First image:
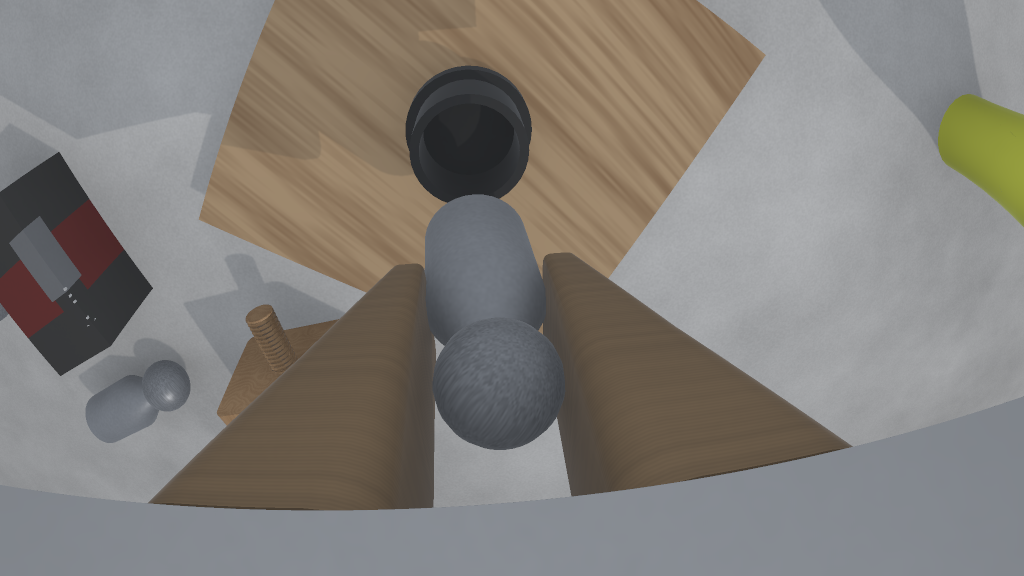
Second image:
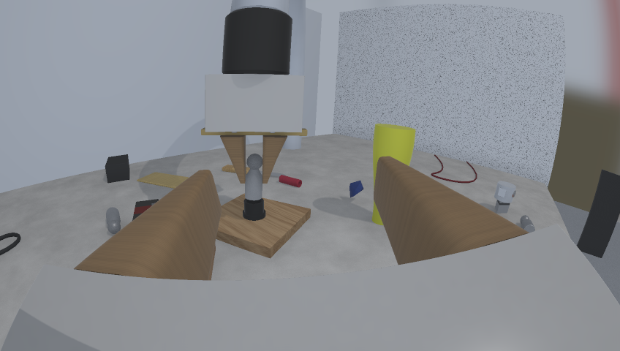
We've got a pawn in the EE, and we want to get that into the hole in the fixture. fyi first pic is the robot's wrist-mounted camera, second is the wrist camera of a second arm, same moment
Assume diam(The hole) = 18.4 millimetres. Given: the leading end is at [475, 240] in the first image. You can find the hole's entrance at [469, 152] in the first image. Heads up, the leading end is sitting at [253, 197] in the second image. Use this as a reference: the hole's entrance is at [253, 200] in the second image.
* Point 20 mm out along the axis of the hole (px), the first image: [470, 194]
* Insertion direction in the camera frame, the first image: [-0.08, -0.54, 0.84]
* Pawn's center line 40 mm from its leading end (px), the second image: [254, 159]
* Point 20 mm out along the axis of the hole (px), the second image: [253, 183]
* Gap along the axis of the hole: 9.3 mm
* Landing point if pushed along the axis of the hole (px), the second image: [253, 205]
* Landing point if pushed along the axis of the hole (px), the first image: [474, 217]

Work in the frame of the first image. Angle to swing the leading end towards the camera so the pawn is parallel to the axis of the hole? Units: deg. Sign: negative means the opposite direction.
0

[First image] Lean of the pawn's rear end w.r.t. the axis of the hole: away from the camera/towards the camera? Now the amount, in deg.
0°

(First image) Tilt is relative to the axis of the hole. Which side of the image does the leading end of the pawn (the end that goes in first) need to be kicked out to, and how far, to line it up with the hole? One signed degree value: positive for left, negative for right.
-3°

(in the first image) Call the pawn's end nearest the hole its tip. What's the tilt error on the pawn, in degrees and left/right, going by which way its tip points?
3° left

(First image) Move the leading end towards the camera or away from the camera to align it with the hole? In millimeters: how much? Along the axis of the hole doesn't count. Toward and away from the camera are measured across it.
Towards, 13.3 mm

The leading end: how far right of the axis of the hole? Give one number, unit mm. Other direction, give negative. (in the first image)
0.4

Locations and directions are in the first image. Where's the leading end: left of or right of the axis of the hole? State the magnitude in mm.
Right, 0.4 mm

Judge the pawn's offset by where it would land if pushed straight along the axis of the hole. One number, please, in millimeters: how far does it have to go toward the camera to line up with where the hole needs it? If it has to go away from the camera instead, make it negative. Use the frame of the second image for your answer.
-13.3 mm
